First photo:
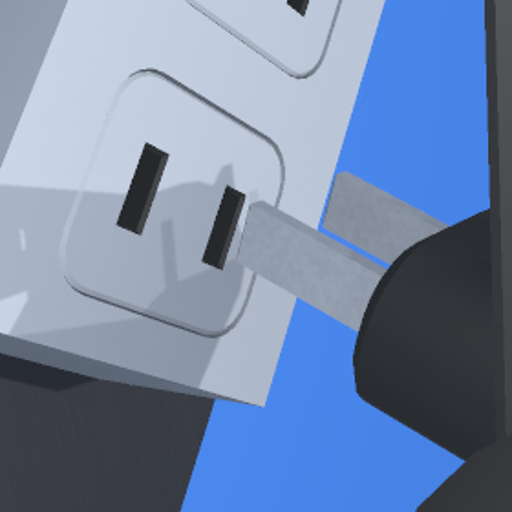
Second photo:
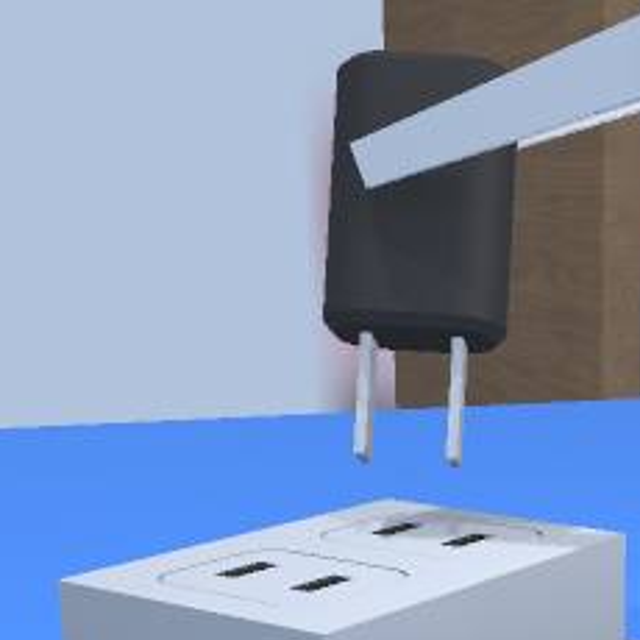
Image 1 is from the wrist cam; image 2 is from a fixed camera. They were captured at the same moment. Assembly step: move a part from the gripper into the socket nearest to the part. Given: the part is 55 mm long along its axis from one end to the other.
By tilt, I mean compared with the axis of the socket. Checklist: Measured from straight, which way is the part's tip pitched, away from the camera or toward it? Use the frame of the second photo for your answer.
The tip is pitched 19.8° toward the camera.

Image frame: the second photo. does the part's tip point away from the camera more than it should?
no

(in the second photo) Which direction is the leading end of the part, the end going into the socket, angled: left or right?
left

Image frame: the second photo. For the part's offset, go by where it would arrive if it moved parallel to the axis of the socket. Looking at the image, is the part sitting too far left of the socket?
Yes
